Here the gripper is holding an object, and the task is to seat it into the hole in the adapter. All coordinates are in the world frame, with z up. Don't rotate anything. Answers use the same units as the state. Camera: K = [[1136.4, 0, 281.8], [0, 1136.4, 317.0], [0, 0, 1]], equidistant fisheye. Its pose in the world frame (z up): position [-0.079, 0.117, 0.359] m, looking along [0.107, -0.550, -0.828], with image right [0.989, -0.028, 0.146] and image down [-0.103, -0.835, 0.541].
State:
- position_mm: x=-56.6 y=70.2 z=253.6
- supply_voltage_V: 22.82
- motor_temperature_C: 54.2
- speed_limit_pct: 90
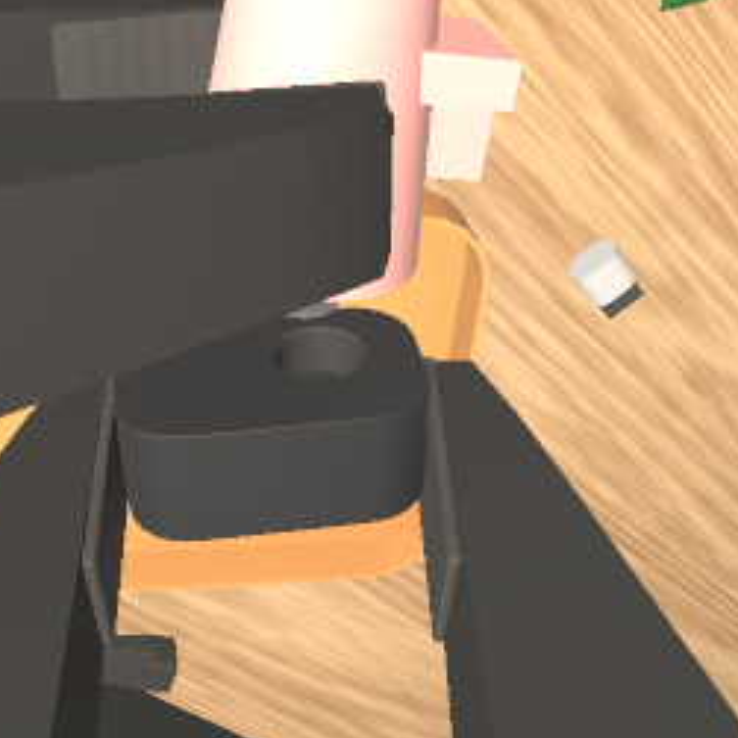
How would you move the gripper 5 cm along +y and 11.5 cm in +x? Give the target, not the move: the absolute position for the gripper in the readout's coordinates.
x=58.4 y=120.2 z=253.6

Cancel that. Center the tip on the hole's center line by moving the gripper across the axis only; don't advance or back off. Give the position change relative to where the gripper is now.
x=3.6 y=0.0 z=-5.7
